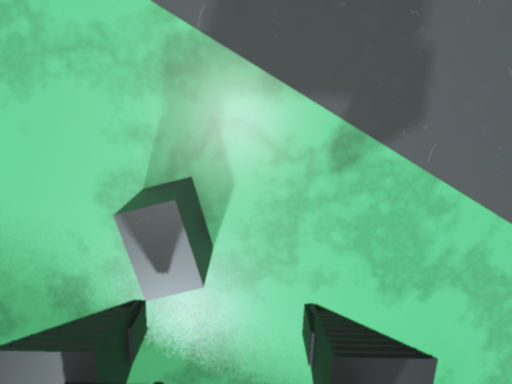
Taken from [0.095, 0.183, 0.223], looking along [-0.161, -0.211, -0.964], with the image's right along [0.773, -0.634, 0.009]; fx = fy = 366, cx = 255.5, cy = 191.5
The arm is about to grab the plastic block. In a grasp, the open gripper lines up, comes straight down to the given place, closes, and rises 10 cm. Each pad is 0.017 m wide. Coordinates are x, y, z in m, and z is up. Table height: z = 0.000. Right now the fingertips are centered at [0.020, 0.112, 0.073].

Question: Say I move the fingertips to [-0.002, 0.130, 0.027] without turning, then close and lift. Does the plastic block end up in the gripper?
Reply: Yes
